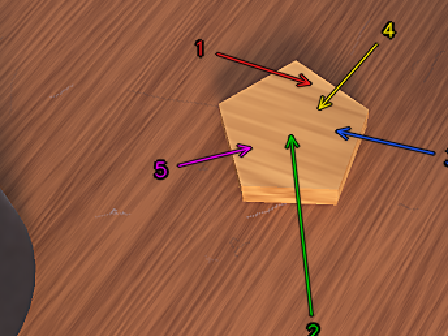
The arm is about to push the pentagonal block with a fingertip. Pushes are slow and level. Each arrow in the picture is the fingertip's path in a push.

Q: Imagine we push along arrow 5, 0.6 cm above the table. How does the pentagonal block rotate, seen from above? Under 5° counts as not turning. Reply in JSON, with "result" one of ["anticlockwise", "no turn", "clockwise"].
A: {"result": "no turn"}
